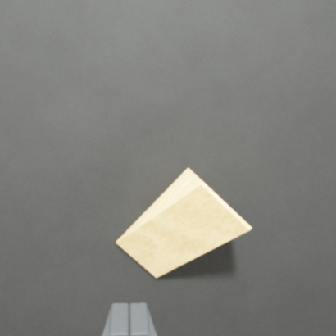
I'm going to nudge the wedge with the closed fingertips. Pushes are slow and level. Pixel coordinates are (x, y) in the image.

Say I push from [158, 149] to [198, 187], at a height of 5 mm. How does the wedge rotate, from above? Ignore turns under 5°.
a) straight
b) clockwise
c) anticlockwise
b
